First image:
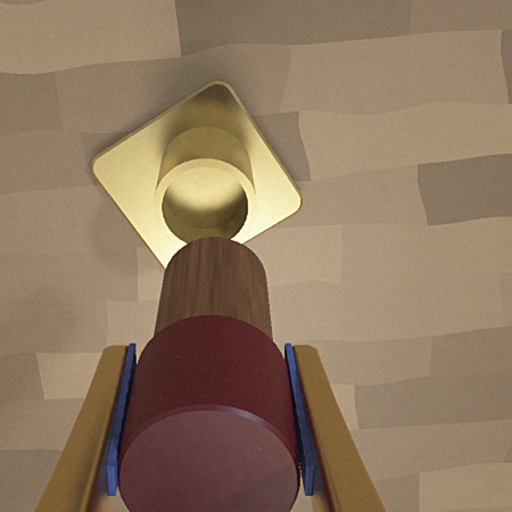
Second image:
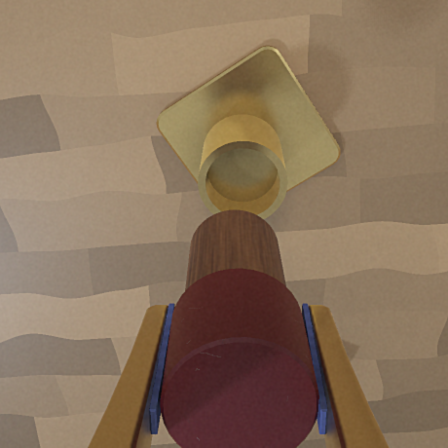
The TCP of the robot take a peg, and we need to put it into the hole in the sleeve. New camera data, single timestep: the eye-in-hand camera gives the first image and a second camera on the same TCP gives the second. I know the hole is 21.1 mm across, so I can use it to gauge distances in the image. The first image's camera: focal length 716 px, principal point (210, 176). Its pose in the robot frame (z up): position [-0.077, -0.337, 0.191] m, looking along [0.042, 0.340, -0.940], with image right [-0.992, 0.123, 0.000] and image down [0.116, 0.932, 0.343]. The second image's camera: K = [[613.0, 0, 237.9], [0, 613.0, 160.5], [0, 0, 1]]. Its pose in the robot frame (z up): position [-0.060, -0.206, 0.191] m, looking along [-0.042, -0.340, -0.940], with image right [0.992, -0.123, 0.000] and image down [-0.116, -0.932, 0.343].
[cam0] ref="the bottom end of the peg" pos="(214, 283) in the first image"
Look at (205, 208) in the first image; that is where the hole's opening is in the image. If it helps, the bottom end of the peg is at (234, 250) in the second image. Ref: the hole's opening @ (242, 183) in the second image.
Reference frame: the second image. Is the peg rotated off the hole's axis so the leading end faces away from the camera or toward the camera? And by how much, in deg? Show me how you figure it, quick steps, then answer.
Leading end at (234, 250)
30 mm back along its center line: (237, 328)
If it were straight, that would be at (233, 332)
The difference has a component of 3.4 px toward the camera
At about 4.78 px/mm, that's 3.4 / 4.78 = 0.7 mm
Its rear end leans asin(0.7 / 30) = 1° that way, so its leading end points away from the camera
Answer: away, 1 degree
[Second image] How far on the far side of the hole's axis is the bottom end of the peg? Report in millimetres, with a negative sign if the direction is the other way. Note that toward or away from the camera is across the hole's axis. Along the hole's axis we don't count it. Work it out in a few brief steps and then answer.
The second image: leading end at (234, 250), hole at (242, 183)
The first image: leading end at (214, 283), hole at (205, 208)
Let g be the gap along the axis, d the offset away from the second image's camera, and s the offset to the right in the second image
s ≈ -2.1 mm
In the second image it looks 14.9 mm out along the axis: 0.38 g + 0.93 d + 0.02 s = 14.9
In the first image it looks 14.3 mm out along the axis: 0.38 g - 0.92 d + 0.02 s = 14.3
Solving: g = 38.5 mm, d = 0.3 mm
Answer: 0.3
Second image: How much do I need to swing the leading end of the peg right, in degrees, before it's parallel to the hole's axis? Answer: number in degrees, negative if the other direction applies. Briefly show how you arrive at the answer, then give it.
Leading end at (234, 250)
30 mm back along its center line: (237, 328)
If it were straight, that would be at (233, 332)
The difference has a component of 3.9 px right
At about 5.65 px/mm, that's 3.9 / 5.65 = 0.7 mm
Its rear end leans asin(0.7 / 30) = 1° that way, so its leading end points left
Answer: 1
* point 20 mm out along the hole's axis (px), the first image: (204, 243)
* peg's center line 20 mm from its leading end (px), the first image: (212, 344)
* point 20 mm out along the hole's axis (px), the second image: (243, 213)
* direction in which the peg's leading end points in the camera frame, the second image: [-0.02, -0.32, 0.95]
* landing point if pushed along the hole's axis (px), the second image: (235, 185)
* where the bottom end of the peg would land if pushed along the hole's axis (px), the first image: (213, 206)
